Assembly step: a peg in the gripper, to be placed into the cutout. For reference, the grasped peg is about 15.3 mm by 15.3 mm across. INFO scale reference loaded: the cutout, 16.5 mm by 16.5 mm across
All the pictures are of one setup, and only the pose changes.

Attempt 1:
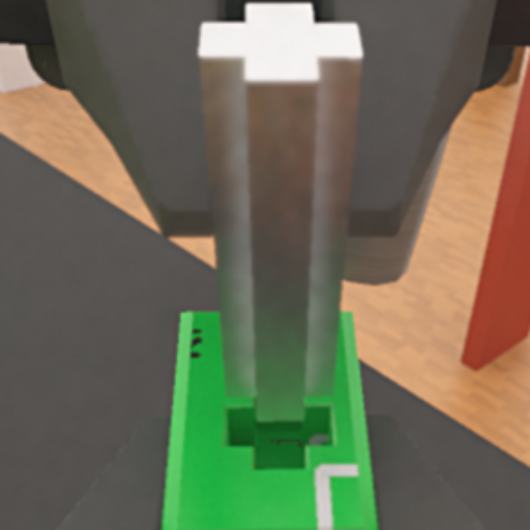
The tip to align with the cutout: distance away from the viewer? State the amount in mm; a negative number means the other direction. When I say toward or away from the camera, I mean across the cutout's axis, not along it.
0

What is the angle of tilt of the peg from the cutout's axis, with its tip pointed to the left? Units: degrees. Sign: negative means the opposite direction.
0

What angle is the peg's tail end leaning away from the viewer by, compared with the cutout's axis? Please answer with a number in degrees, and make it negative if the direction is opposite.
0
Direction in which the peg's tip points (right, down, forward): [-0.02, 0.64, 0.77]

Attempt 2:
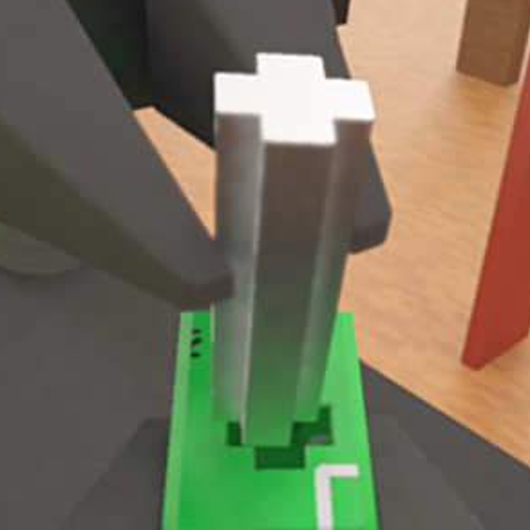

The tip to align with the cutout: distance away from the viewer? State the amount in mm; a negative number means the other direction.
1

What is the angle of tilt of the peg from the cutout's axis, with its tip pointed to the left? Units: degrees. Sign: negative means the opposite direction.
4

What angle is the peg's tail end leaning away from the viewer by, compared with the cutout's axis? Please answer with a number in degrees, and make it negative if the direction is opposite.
-2
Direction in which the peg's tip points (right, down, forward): [-0.10, 0.61, 0.79]

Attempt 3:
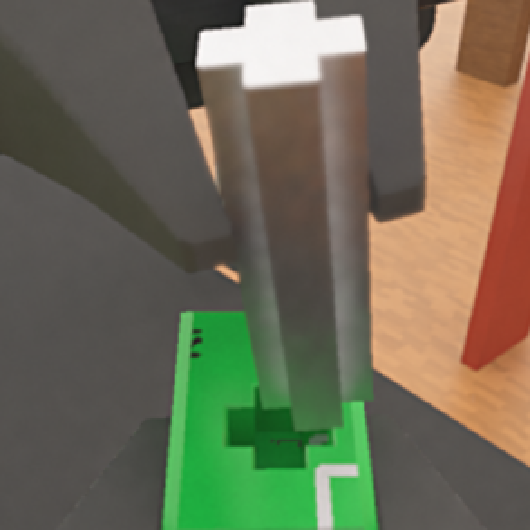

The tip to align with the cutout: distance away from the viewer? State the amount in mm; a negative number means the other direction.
2

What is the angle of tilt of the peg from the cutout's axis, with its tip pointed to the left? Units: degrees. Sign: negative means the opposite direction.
-6

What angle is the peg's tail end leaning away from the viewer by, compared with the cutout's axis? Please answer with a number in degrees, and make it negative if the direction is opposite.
-1
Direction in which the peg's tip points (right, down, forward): [0.09, 0.63, 0.77]

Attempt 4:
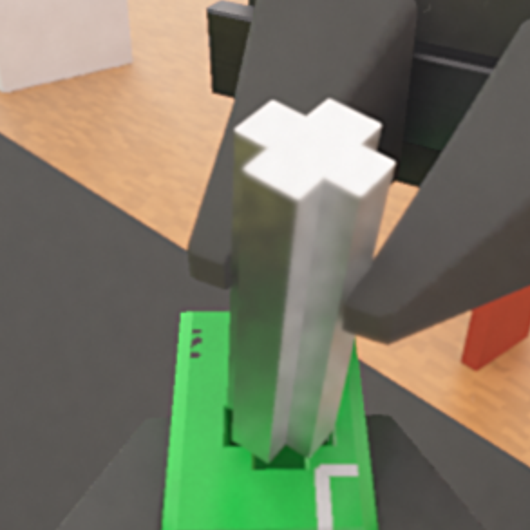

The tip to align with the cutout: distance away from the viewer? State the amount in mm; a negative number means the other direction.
0

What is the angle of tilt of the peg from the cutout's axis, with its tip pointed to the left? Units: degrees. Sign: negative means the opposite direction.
4

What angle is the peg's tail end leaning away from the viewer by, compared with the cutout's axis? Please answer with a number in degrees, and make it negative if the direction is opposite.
-5
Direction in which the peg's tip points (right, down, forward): [-0.09, 0.57, 0.82]

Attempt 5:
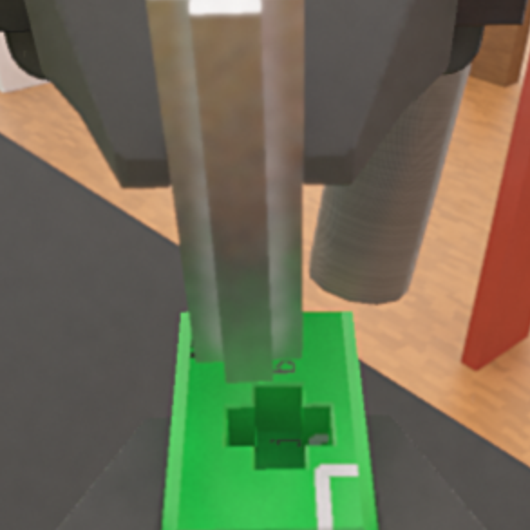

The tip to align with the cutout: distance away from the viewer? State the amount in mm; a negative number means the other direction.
-5

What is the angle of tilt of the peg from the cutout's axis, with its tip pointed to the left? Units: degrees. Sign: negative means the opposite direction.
-1

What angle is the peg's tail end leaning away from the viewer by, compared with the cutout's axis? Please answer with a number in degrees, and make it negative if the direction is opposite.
3
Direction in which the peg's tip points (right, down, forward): [0.00, 0.67, 0.74]

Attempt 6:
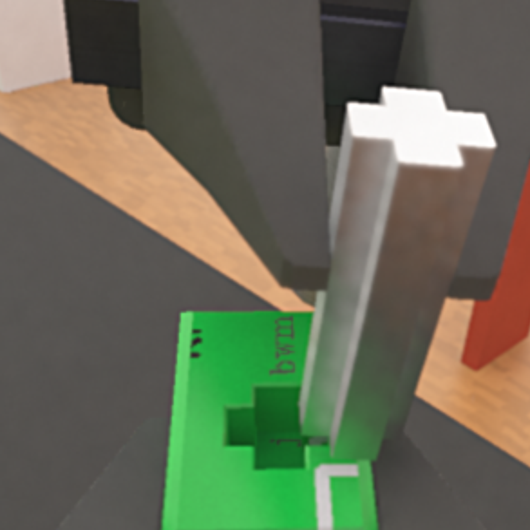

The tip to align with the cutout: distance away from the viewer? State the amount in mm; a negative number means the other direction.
-1

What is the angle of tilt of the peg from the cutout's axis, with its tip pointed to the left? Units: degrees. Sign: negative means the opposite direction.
5

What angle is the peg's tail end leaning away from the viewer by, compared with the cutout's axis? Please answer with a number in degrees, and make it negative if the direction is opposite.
2
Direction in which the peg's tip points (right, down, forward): [-0.11, 0.66, 0.75]

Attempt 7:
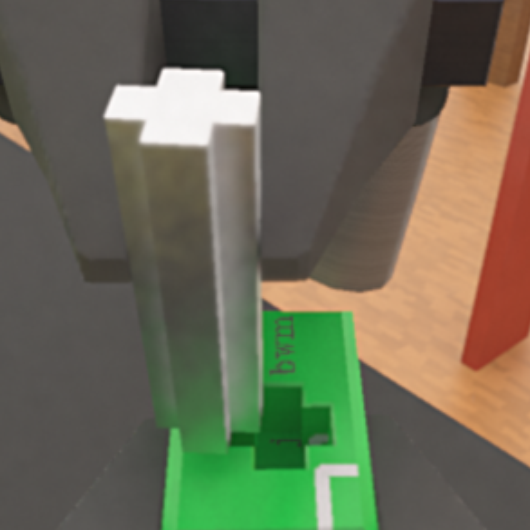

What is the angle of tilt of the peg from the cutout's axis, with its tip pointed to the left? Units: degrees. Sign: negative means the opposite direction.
1

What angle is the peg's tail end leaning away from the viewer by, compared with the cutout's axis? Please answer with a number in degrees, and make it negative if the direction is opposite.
2
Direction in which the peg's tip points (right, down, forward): [-0.03, 0.66, 0.75]

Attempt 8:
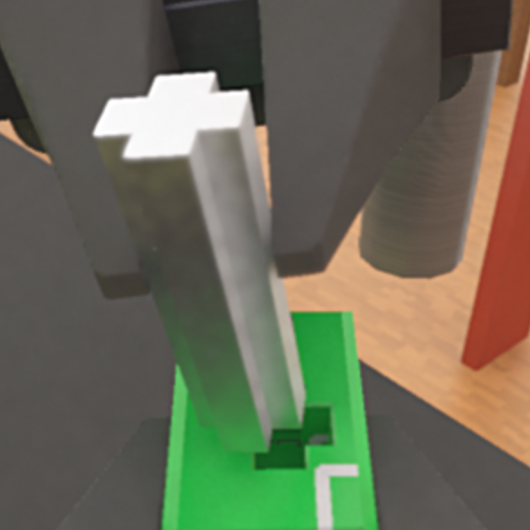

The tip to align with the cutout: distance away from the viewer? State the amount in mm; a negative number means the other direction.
0

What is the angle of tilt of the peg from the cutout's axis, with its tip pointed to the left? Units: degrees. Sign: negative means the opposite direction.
-9
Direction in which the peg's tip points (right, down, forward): [0.13, 0.63, 0.77]
